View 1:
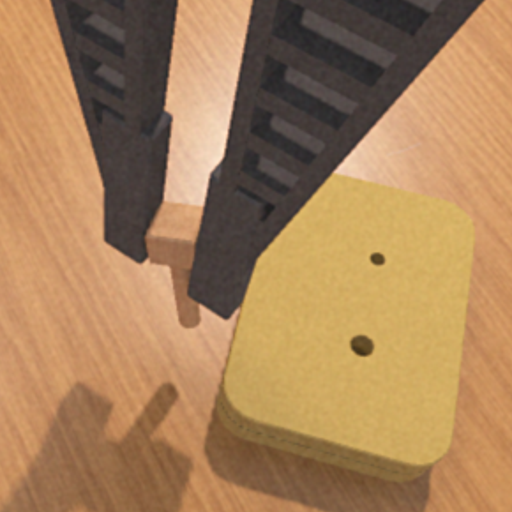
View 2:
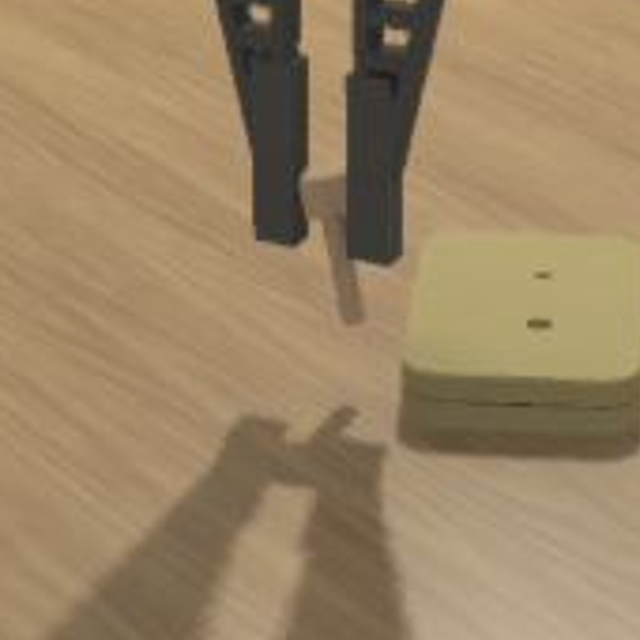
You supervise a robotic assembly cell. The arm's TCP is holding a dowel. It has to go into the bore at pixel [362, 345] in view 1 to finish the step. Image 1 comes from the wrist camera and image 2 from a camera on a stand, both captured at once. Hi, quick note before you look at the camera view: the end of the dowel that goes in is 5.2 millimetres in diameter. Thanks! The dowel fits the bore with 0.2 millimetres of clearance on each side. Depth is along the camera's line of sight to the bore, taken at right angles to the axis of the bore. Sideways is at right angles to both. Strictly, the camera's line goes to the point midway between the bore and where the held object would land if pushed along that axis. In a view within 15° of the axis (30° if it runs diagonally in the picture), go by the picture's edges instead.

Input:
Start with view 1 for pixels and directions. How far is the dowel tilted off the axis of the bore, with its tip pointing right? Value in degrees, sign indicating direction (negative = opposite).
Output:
+12

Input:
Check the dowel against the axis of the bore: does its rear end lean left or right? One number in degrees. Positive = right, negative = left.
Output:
-12

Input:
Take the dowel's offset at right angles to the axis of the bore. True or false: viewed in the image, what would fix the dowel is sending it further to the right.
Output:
True

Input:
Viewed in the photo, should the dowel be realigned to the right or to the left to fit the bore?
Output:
Right

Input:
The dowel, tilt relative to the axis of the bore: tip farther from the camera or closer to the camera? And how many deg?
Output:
Closer, 3°

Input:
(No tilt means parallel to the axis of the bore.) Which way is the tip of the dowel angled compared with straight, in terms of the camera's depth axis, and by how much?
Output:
Toward the camera, 3°

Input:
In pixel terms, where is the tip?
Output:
[189, 319]

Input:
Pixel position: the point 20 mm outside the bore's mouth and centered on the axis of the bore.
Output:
[390, 305]

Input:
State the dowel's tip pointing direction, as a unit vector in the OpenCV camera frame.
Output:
[0.14, 0.56, 0.82]

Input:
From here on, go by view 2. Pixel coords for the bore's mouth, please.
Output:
[539, 324]

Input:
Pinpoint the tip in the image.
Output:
[354, 320]

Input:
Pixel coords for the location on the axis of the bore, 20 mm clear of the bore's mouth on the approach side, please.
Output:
[542, 239]

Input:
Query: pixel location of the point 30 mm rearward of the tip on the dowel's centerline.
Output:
[327, 189]

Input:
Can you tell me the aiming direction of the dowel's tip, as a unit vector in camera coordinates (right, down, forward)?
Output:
[0.19, 0.89, 0.41]

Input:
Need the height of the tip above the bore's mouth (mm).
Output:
2.0 mm

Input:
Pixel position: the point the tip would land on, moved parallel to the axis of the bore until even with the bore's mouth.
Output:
[354, 329]

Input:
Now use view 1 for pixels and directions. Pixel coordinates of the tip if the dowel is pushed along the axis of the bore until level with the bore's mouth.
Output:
[189, 323]

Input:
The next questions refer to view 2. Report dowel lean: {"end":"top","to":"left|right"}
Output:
{"end":"top","to":"left"}

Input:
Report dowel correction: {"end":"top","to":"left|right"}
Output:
{"end":"top","to":"right"}
